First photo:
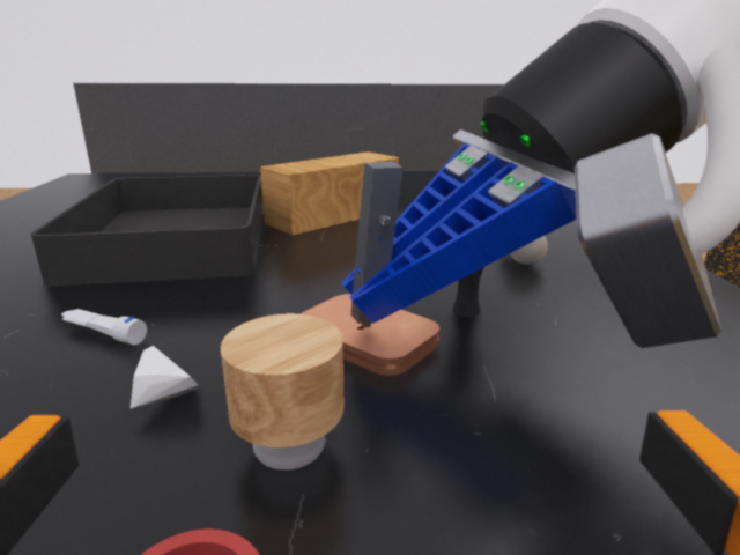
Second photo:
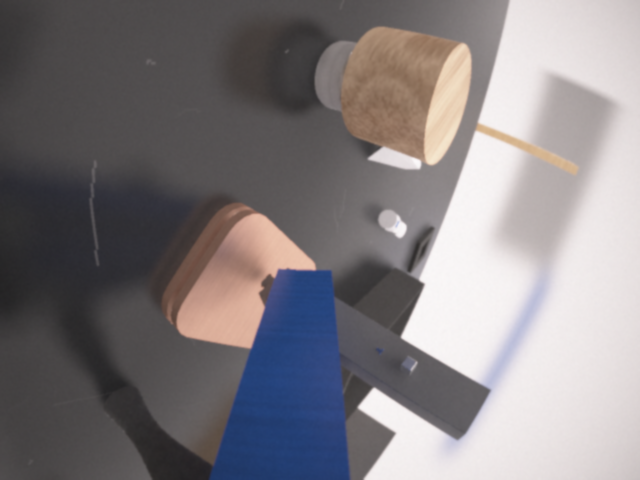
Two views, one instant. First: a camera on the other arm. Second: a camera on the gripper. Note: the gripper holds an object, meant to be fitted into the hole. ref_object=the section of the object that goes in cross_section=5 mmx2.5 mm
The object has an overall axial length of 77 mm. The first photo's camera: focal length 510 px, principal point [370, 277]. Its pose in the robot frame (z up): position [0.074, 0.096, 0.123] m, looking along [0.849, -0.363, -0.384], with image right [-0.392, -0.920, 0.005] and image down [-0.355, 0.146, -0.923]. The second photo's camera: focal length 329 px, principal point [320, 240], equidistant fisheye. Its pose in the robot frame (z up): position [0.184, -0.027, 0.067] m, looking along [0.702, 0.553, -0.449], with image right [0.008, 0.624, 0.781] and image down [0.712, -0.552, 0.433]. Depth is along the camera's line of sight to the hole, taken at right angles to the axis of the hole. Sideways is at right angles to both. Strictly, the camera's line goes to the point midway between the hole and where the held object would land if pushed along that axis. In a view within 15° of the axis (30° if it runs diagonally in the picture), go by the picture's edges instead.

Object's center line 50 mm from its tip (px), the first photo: [376, 226]
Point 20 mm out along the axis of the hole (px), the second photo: [310, 311]
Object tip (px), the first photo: [366, 326]
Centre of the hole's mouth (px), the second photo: [266, 280]
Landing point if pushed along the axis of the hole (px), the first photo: [366, 329]
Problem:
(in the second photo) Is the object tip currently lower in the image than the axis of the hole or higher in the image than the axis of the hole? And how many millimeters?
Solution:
0.0 mm
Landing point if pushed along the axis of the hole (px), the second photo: [263, 278]
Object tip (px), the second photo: [266, 280]
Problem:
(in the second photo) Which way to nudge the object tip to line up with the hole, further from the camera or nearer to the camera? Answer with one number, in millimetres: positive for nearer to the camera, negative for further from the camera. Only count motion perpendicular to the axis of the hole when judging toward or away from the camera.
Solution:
-2.7
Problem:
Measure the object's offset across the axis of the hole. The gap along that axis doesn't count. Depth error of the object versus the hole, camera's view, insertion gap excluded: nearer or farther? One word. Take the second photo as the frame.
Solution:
nearer
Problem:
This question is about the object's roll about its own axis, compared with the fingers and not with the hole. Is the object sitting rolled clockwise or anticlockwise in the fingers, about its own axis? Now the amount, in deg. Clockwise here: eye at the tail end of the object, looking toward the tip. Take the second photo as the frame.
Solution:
Hard to tell from this view: probably between 17° clockwise and 15° anticlockwise. A closer look or another angle would help.
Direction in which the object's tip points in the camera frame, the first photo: [-0.10, 0.89, 0.44]
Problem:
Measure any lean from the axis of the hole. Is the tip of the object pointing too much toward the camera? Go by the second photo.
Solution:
No
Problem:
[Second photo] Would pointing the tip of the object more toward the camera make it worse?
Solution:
No
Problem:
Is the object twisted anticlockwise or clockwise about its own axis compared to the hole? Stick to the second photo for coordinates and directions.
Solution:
Clockwise
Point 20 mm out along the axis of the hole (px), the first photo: [361, 288]
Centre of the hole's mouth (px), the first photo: [361, 327]
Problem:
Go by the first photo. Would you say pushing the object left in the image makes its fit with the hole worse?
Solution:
No
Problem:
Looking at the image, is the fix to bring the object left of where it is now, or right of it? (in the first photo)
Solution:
The fix is to bring it left.
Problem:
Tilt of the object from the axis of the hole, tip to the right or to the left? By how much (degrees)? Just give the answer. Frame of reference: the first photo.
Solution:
Left, 5°
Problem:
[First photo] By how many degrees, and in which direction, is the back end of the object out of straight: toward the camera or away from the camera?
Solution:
4°, toward the camera
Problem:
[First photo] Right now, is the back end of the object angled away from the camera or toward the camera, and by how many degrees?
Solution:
Toward the camera, 4 degrees
